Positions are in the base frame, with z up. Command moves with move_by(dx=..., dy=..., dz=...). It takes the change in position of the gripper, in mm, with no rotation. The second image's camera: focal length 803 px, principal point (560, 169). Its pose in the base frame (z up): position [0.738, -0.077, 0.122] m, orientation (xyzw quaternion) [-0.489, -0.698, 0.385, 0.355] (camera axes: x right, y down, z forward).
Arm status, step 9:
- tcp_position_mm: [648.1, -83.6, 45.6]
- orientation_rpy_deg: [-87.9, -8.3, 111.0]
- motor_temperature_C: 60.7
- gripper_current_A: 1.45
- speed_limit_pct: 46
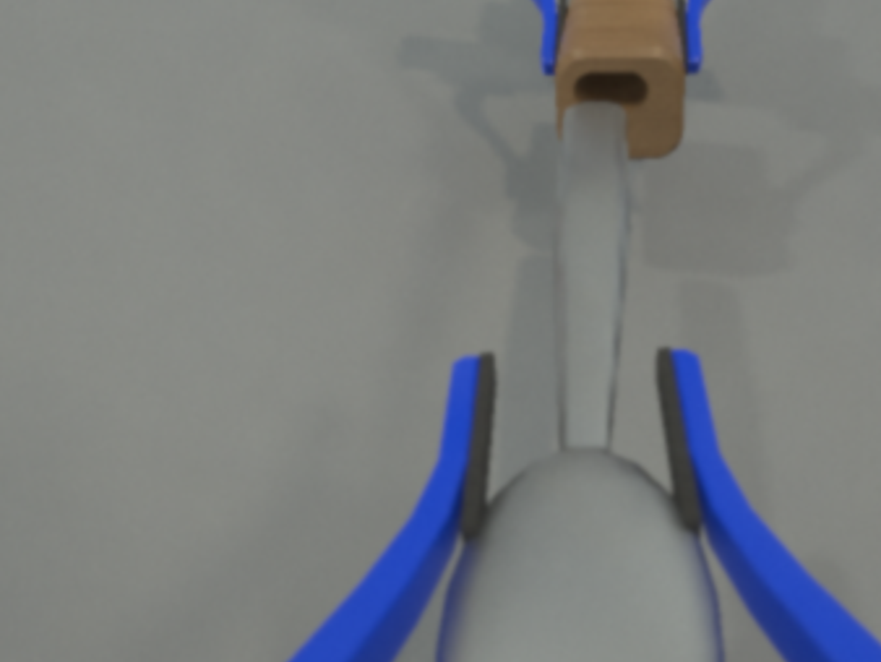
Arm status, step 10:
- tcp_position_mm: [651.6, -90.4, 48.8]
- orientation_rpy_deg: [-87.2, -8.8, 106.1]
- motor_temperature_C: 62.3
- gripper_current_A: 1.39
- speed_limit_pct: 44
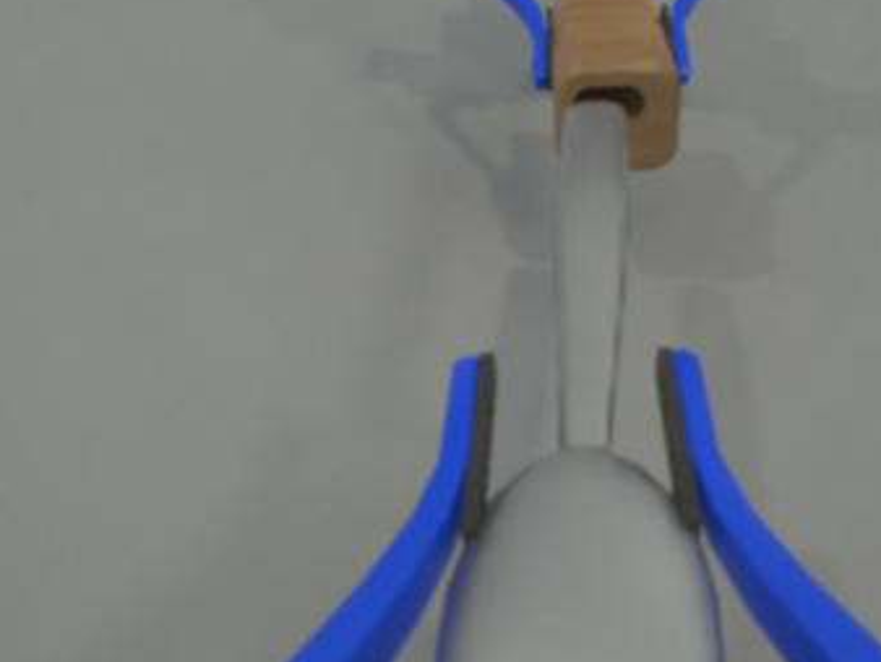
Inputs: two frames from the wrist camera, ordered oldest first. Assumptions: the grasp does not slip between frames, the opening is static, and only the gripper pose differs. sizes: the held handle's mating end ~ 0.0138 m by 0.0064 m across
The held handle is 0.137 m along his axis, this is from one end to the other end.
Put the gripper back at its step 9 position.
move_by(dx=-3.5, dy=6.8, dz=-3.2)

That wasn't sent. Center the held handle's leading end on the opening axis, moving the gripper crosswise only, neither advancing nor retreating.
move_by(dx=-1.3, dy=3.9, dz=-2.6)

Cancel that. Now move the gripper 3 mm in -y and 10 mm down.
move_by(dx=0.0, dy=-3.0, dz=-10.0)

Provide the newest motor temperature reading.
62.3 C
